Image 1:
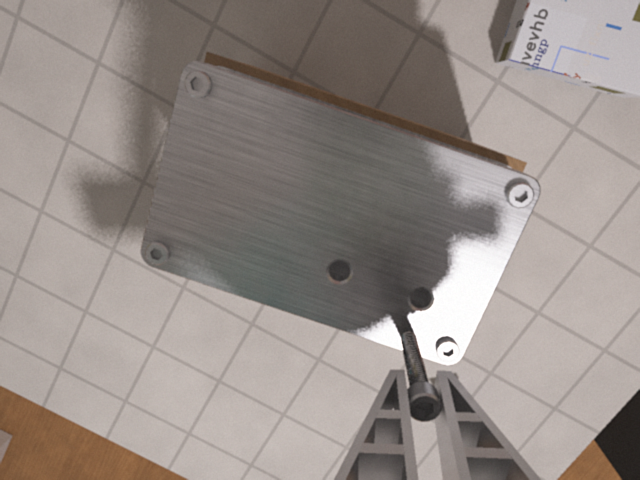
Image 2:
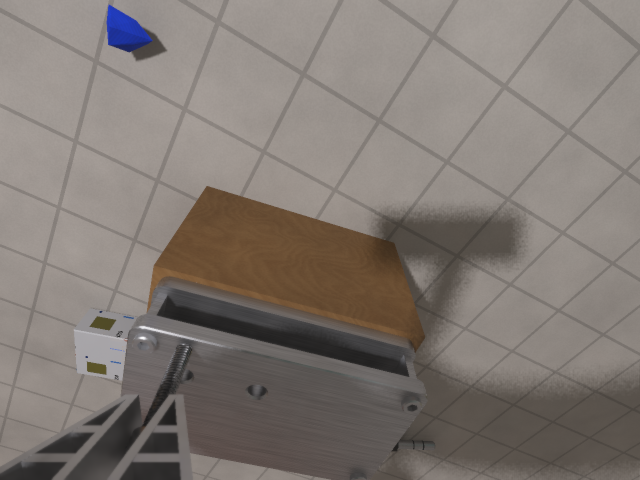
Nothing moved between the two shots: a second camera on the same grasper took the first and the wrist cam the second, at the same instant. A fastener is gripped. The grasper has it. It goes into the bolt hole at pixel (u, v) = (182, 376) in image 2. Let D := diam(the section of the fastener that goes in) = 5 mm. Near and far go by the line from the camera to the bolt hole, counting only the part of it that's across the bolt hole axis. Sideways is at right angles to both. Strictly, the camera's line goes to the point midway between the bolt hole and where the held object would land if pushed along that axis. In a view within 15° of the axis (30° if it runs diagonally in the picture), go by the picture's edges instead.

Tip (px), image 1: [408, 338]
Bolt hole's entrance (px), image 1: [421, 299]
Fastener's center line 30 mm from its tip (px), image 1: [422, 400]
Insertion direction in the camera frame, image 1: [0.07, -0.28, 0.96]
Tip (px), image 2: [184, 348]
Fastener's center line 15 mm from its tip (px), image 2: [167, 389]
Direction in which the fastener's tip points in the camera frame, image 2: [0.00, -0.50, 0.86]
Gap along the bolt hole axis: 0.2 mm
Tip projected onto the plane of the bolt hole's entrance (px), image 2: [184, 348]
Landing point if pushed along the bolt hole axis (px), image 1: [408, 338]

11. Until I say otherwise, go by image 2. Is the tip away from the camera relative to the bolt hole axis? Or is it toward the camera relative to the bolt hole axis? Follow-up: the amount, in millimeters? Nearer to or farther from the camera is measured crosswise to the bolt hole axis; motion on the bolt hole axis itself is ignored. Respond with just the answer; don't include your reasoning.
Toward, 12.5 mm

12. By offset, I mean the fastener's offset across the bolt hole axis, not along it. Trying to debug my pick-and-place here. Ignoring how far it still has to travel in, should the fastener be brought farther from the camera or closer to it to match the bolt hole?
Farther
